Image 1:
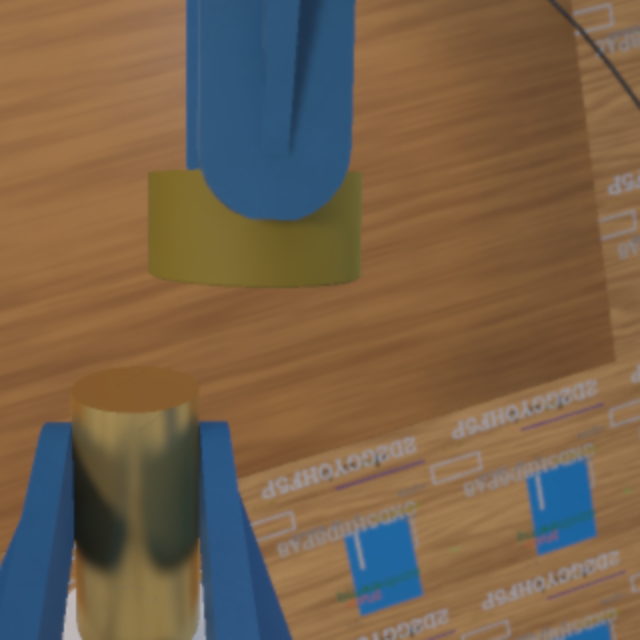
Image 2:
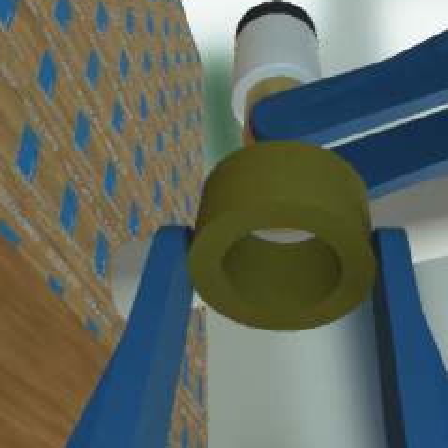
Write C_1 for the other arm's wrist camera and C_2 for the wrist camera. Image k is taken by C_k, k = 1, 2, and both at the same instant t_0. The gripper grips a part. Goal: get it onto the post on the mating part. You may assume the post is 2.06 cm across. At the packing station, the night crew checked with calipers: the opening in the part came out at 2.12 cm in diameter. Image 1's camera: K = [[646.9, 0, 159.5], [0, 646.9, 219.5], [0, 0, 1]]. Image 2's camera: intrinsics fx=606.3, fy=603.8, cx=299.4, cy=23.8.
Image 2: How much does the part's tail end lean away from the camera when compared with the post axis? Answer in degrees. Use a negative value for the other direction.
-1
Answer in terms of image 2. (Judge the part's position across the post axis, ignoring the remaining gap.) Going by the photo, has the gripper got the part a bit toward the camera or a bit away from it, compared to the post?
A bit toward the camera, 19 mm.
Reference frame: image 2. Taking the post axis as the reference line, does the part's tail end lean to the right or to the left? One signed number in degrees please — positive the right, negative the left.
-4
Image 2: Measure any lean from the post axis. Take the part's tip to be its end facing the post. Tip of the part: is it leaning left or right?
Right.
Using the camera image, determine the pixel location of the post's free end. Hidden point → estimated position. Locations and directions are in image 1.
[135, 387]
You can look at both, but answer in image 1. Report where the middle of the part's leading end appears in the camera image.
[251, 273]
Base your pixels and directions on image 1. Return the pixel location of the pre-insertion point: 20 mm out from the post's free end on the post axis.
[133, 264]
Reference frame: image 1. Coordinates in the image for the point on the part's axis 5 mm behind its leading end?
[252, 241]
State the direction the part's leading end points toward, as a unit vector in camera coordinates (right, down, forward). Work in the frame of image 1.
[-0.01, 1.00, 0.04]
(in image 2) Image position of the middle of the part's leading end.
[284, 204]
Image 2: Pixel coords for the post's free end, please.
[283, 203]
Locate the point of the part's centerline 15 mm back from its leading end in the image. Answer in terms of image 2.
[281, 267]
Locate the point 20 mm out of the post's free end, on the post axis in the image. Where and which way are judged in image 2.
[286, 274]
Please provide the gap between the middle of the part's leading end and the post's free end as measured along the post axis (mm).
18 mm
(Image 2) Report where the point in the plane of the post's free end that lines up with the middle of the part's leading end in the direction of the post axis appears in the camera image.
[282, 143]
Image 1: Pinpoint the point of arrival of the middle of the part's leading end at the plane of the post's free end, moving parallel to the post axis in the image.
[250, 386]
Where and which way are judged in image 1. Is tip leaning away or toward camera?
toward
